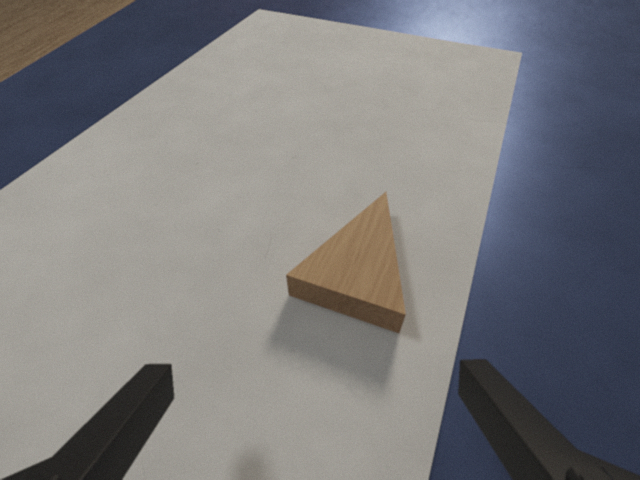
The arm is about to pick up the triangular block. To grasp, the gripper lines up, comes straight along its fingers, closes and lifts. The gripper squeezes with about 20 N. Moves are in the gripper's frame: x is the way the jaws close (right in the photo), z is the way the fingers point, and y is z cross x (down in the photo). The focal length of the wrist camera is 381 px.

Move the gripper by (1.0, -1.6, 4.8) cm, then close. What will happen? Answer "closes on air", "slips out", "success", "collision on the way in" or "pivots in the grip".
closes on air

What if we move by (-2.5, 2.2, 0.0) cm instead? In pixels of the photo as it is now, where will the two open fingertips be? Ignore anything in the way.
(96, 449) and (372, 445)
